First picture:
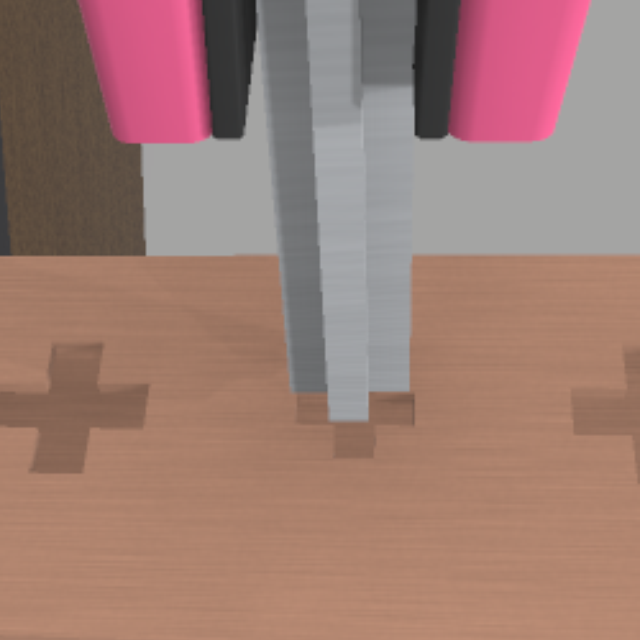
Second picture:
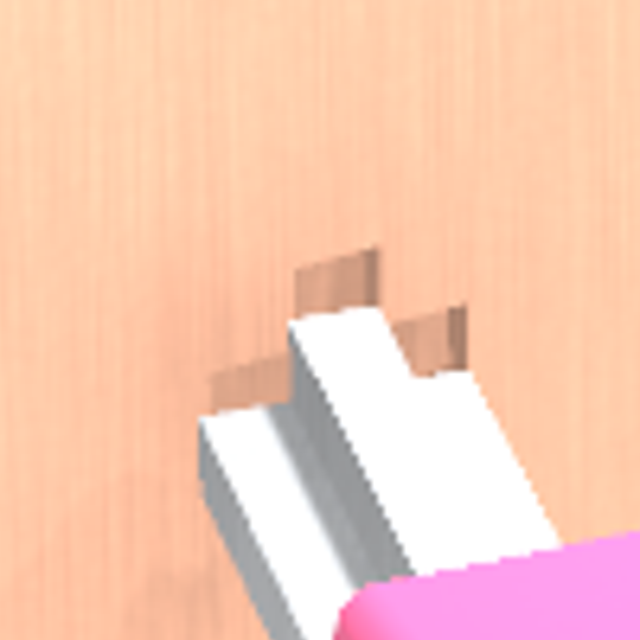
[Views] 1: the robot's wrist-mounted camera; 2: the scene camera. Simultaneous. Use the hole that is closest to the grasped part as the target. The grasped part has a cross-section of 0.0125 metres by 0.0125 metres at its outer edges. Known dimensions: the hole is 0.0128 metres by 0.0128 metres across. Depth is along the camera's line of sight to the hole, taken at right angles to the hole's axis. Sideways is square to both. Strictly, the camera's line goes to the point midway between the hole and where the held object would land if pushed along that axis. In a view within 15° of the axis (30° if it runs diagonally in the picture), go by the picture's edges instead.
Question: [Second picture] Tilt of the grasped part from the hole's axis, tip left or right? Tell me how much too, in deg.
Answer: 9 deg right
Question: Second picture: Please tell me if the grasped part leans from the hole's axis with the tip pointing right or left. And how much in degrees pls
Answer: 9 deg right
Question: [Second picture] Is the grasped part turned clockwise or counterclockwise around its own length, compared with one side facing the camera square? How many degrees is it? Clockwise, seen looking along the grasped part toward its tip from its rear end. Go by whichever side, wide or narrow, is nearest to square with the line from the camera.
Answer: 21 deg clockwise
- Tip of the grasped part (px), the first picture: [350, 383]
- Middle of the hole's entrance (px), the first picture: [355, 408]
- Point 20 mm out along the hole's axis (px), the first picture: [356, 284]
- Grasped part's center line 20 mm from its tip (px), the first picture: [344, 229]
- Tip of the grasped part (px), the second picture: [330, 423]
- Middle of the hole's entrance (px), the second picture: [339, 379]
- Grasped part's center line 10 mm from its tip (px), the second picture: [390, 542]
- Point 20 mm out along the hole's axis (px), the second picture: [533, 589]
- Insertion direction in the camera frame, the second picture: [-0.51, -0.34, 0.79]
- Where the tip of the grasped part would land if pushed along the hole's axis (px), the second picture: [308, 399]
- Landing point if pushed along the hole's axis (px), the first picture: [350, 396]
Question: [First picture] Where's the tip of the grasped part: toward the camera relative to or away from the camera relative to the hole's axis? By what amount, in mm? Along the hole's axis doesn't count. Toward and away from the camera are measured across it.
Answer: 1.6 mm away
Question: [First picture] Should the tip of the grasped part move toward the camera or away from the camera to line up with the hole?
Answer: Toward
